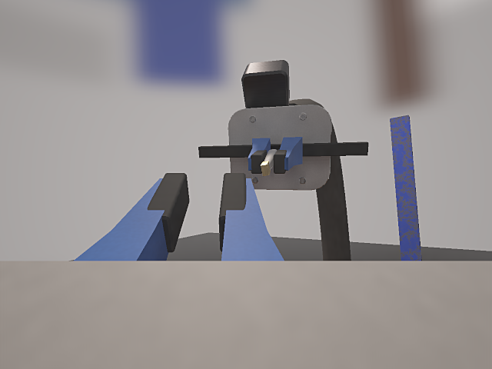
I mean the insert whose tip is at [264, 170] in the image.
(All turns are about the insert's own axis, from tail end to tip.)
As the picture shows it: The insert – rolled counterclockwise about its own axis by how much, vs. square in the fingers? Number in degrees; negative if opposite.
9
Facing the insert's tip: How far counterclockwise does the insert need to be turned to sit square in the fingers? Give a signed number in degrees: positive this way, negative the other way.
-9
